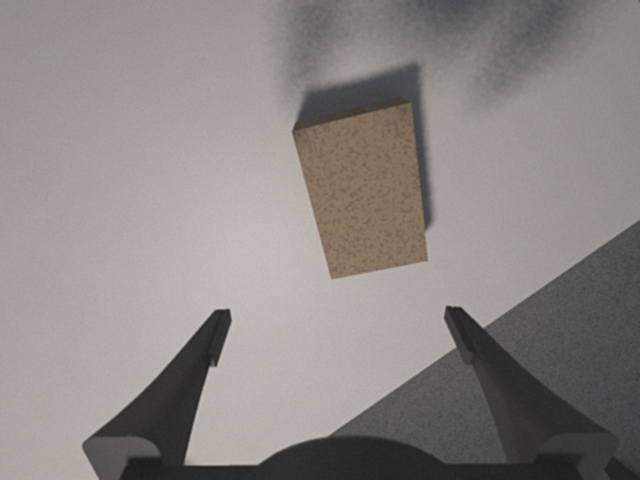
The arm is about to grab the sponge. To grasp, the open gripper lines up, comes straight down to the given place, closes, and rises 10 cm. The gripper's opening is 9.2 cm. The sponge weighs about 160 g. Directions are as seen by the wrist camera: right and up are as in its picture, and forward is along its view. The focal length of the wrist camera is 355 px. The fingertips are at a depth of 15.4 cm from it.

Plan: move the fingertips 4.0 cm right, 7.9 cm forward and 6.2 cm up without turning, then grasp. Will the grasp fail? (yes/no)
yes

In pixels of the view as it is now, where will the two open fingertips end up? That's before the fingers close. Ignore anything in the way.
(322, 194) and (463, 192)
